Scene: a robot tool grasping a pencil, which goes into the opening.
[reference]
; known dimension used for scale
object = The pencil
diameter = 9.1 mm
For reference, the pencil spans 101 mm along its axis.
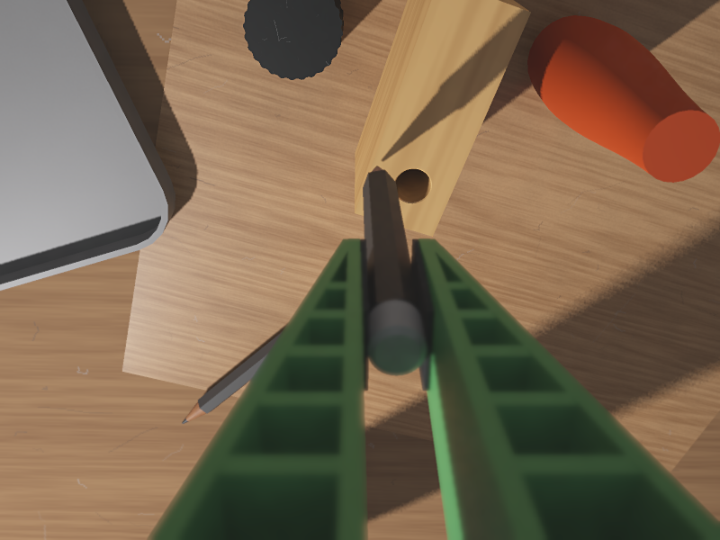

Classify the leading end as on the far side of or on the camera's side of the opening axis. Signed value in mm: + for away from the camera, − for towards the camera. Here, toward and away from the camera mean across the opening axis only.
-8.3
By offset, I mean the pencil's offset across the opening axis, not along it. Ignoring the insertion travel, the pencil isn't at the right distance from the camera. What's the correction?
Move it farther from the camera.
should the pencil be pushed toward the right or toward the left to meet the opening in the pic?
toward the right
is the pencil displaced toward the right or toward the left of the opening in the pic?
toward the left
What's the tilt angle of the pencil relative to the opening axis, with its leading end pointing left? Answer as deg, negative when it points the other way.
0.9
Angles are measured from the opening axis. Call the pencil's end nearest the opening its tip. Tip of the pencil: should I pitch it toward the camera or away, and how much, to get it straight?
Toward, 5.1°
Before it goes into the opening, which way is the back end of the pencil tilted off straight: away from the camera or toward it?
The back end is tilted 5.1° toward the camera.
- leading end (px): (377, 167)
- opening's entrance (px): (412, 186)
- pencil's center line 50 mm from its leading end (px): (384, 230)
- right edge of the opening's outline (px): (431, 183)
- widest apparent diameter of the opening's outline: 37 px
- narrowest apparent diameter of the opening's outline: 33 px
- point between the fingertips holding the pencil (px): (388, 273)
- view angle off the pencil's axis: 16.4°
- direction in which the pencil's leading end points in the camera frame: [0.00, -0.43, 0.90]
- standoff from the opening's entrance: 1.6 mm
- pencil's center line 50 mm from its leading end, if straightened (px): (383, 248)
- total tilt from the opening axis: 5.2°
